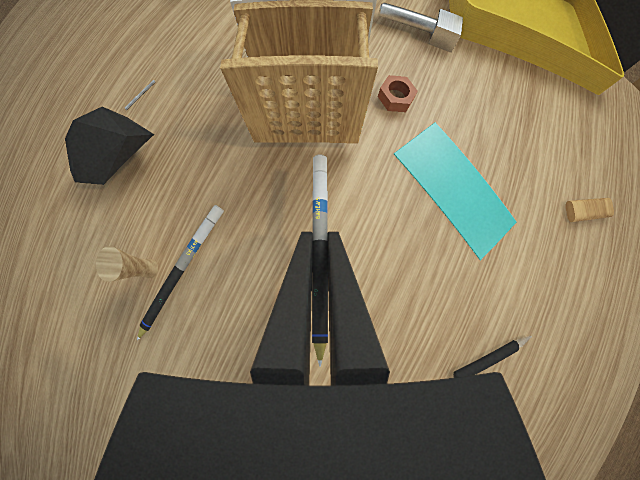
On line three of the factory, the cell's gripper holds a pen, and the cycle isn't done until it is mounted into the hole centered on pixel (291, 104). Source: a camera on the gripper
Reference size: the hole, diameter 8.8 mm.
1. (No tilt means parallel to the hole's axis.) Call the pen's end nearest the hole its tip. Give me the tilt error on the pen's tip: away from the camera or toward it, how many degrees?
Away from the camera, 7.0°

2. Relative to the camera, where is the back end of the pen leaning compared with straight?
Toward the camera

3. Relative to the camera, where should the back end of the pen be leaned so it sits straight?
Away from the camera

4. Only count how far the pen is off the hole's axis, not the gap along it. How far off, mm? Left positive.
-17.4 mm

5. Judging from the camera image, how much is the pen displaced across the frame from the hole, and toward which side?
17.4 mm toward the right

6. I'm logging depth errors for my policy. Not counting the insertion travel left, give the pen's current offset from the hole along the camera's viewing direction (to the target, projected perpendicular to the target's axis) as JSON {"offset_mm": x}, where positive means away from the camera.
{"offset_mm": 23.1}

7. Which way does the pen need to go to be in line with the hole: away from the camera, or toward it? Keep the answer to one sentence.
It needs to go toward the camera.
